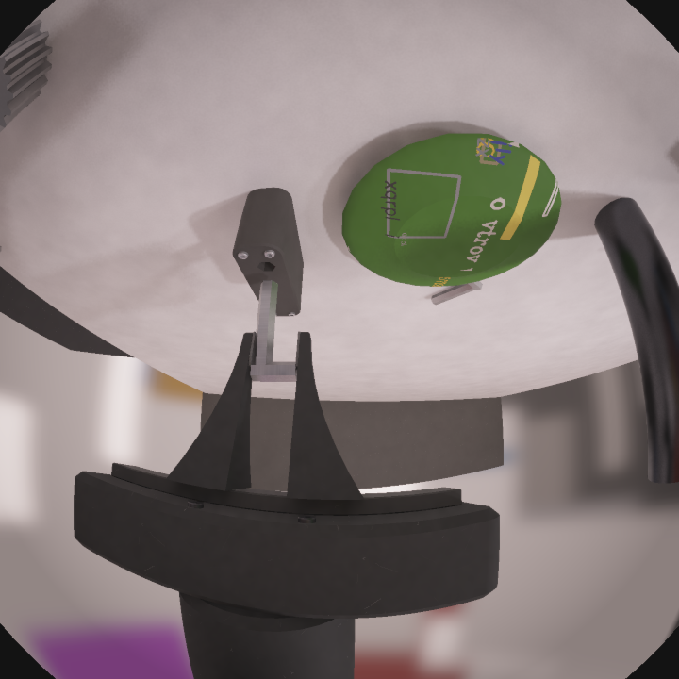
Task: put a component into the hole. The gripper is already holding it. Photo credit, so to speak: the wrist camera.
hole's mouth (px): [266, 266]
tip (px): [269, 283]
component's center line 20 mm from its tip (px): [265, 325]
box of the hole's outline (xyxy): [257, 262, 275, 271]
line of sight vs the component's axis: 62 degrees
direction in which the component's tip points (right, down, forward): [-0.02, -0.96, 0.29]
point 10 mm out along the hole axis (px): [263, 286]
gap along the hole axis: 4.5 mm
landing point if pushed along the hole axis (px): [270, 274]
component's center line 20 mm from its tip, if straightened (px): [264, 325]

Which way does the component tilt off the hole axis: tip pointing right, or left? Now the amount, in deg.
1 degree left

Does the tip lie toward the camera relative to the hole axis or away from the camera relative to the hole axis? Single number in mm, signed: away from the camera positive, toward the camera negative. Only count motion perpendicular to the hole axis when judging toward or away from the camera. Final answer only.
6.3
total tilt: 1 degree
